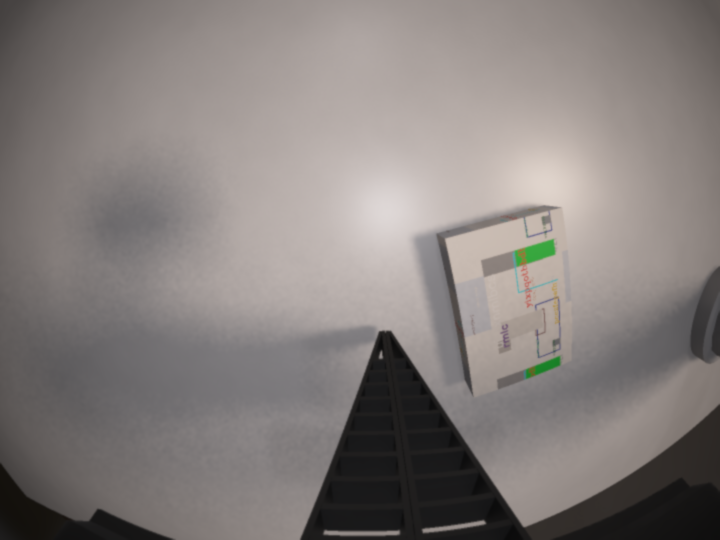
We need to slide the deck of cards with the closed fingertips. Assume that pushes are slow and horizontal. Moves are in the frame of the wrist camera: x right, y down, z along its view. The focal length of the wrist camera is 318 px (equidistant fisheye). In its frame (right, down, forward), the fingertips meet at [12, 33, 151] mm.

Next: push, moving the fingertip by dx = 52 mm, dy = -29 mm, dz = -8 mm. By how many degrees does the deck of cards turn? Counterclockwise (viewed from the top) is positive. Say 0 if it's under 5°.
-23
